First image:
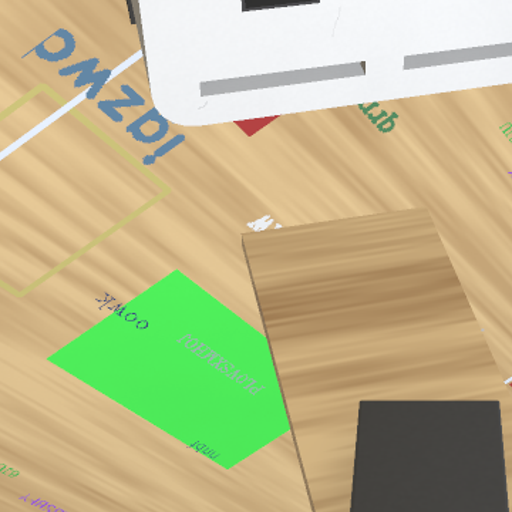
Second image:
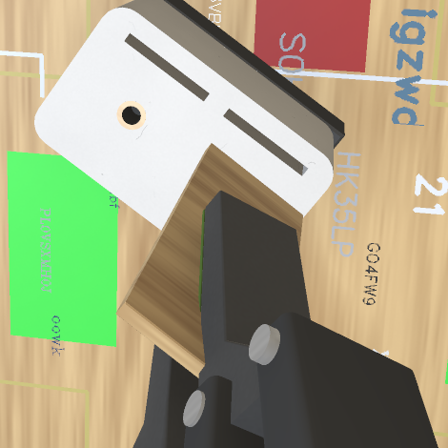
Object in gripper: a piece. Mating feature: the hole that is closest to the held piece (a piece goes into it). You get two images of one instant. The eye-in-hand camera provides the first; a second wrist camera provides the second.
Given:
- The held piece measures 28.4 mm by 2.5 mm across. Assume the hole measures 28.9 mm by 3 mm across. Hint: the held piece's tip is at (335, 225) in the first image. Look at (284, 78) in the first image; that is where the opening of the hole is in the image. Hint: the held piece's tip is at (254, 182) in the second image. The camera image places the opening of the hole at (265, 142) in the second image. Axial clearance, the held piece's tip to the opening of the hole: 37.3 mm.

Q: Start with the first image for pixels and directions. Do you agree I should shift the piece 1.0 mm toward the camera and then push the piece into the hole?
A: Yes. It's already straight, so go ahead.
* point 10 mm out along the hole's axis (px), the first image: (296, 112)
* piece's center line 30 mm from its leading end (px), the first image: (387, 373)
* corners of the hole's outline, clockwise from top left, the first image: (199, 82), (365, 60), (365, 75), (200, 96)
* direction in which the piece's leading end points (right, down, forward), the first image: [-0.29, -0.65, 0.70]
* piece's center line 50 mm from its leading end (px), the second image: (226, 274)
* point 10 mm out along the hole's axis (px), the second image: (262, 152)
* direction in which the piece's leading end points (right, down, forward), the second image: [0.13, -0.21, 0.97]
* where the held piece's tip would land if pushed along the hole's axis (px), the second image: (267, 139)
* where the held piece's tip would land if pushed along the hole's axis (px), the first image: (285, 83)
